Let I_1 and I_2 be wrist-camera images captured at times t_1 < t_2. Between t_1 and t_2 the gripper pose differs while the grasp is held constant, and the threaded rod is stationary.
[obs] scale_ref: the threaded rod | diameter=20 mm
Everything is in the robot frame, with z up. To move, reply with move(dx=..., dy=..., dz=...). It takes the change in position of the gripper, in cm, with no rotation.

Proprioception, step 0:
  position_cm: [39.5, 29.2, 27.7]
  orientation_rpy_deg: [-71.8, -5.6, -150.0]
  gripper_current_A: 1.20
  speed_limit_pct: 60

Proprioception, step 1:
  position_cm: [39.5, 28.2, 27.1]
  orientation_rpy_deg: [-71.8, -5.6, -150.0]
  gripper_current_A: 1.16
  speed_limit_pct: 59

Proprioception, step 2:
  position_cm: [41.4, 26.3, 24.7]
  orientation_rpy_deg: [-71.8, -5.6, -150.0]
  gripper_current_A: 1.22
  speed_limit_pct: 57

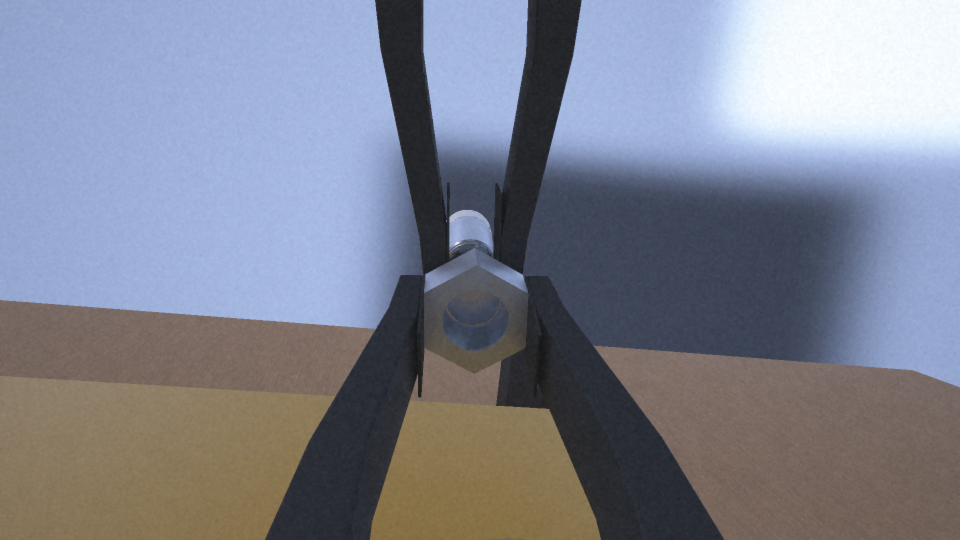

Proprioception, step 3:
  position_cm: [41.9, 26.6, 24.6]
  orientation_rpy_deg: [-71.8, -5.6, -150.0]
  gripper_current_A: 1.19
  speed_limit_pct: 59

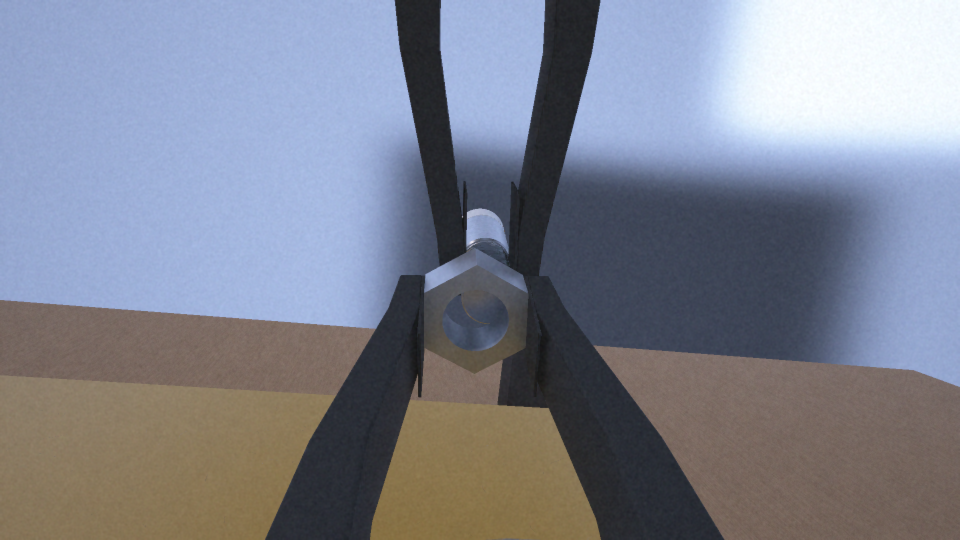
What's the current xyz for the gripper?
[41.9, 26.6, 24.6]

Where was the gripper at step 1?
[39.5, 28.2, 27.1]
